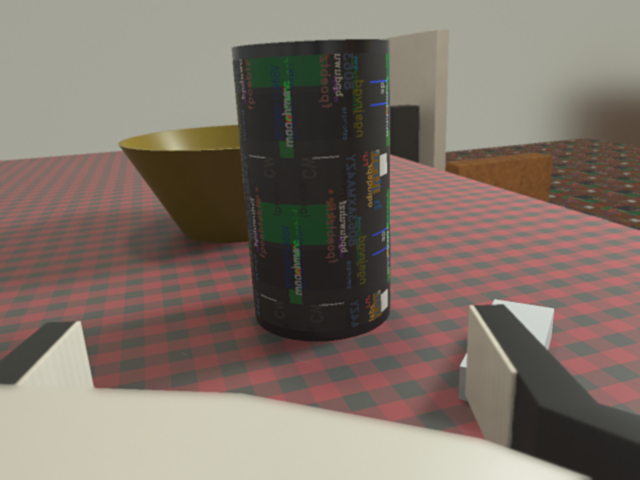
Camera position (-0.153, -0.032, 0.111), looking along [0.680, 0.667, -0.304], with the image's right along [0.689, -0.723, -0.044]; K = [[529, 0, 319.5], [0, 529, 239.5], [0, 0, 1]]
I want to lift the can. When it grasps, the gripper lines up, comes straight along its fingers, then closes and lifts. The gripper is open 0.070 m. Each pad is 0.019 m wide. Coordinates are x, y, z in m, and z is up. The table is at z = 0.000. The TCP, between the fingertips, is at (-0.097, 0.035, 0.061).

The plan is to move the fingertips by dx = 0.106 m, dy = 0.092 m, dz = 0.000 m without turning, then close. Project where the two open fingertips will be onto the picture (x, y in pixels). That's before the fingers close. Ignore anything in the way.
(236, 196) and (396, 189)

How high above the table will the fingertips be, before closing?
0.061 m

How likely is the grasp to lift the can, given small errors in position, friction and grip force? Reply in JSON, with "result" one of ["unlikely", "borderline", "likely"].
{"result": "borderline"}

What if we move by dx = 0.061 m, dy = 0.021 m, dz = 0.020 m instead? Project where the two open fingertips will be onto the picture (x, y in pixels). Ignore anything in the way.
(261, 188) and (513, 177)
